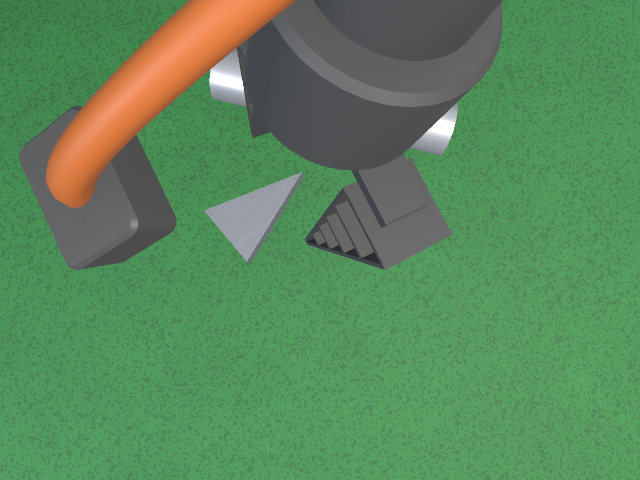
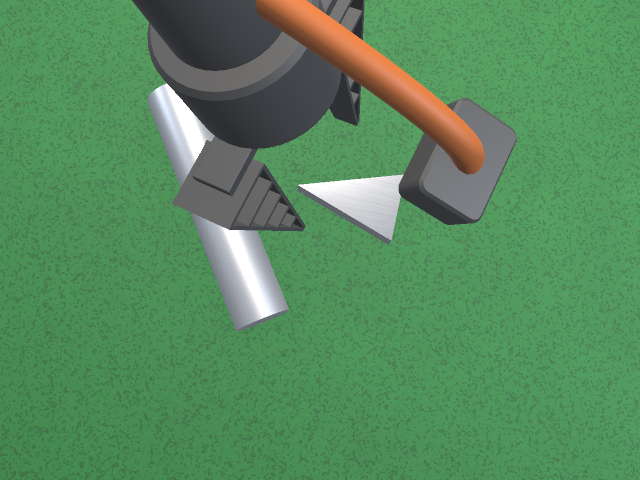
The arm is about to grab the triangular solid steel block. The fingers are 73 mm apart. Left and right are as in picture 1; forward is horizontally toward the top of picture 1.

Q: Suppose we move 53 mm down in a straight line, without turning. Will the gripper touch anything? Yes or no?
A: Yes
